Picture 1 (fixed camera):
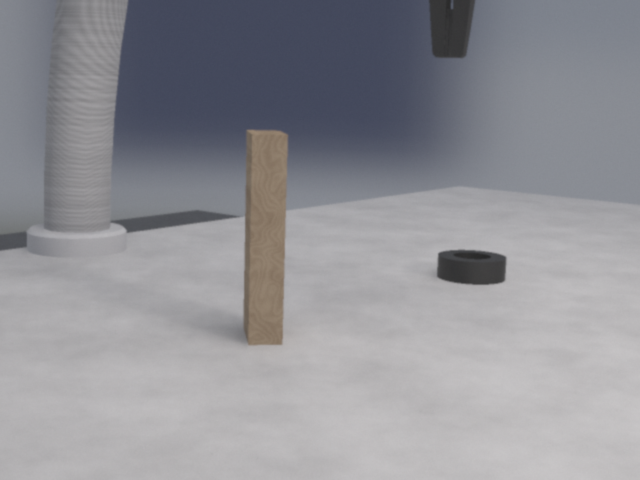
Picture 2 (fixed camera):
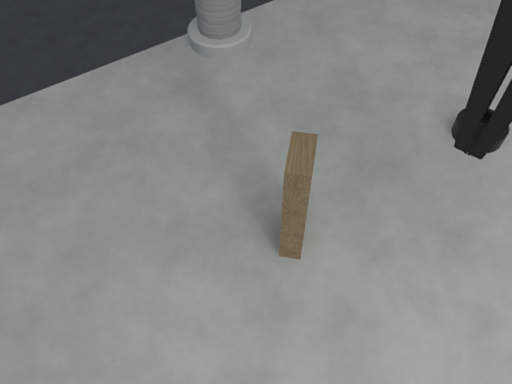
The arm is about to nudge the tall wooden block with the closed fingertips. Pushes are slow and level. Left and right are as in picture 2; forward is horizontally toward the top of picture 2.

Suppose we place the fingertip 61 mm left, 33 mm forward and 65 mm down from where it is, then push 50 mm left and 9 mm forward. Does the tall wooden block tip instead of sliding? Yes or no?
Yes
